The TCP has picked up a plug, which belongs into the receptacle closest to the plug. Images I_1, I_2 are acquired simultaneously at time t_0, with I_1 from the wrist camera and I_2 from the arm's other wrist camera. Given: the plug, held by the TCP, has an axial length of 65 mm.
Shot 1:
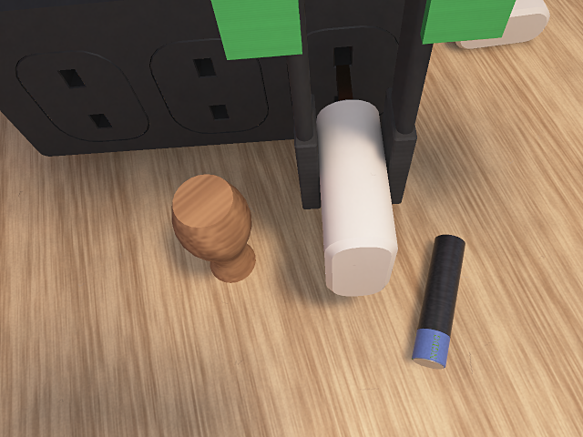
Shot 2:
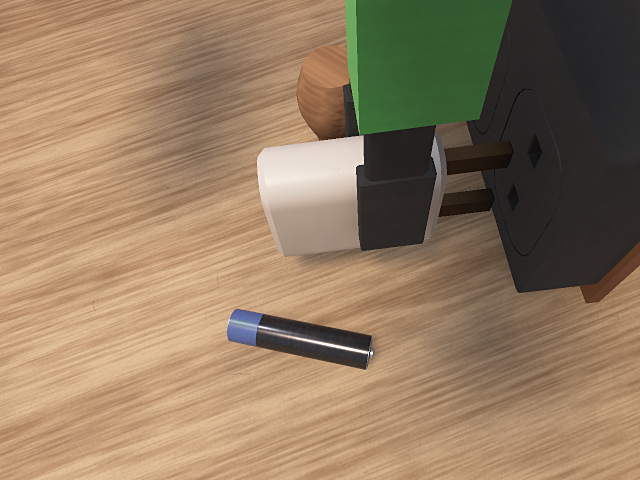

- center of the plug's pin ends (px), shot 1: [342, 95]
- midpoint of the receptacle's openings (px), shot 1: [342, 81]
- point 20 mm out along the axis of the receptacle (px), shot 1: [347, 127]
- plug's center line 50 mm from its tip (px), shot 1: [355, 227]
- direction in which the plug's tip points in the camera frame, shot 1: [-0.02, -0.88, 0.47]
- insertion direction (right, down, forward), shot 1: [-0.02, -0.88, 0.47]
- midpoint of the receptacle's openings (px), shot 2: [522, 177]
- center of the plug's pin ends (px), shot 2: [500, 178]
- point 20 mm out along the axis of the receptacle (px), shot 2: [450, 186]
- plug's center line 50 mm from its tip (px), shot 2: [320, 200]
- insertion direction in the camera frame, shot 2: [0.99, -0.12, -0.02]
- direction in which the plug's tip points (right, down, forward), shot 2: [0.99, -0.12, -0.02]
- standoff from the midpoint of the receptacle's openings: 6 mm
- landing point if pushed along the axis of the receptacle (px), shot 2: [521, 175]
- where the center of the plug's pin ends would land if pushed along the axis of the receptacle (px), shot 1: [340, 82]

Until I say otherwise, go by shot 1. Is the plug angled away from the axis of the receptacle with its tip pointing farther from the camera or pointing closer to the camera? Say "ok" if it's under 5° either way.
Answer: ok

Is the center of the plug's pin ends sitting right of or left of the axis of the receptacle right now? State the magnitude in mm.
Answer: left, 1 mm
